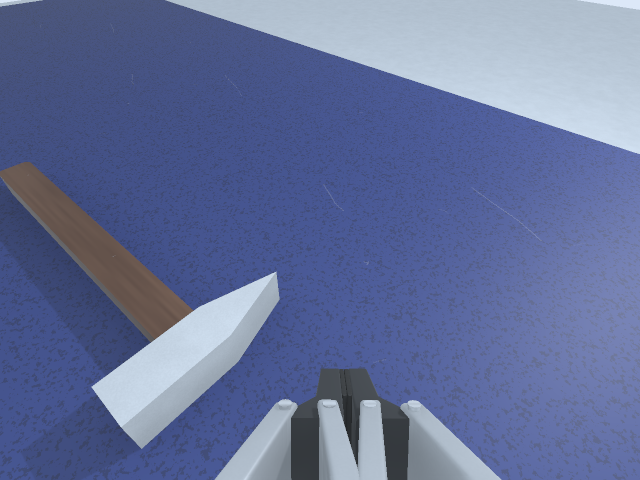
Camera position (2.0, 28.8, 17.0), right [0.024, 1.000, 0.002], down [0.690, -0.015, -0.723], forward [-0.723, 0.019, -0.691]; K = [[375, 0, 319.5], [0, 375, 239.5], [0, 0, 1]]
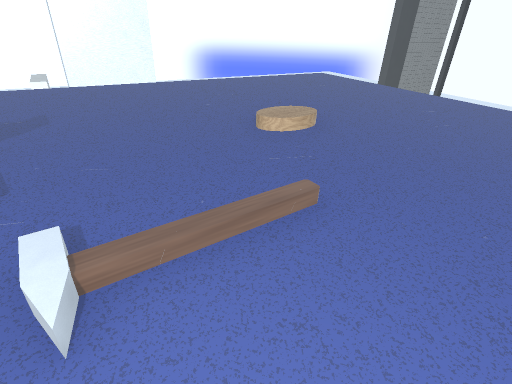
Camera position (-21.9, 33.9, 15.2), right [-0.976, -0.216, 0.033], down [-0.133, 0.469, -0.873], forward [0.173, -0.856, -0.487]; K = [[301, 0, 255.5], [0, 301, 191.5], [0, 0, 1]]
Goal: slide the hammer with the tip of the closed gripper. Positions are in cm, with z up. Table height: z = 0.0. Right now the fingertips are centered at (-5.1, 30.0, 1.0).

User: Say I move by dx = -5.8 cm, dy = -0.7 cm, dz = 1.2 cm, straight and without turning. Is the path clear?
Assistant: Yes.

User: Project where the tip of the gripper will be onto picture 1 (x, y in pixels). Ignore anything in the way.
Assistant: (323, 273)
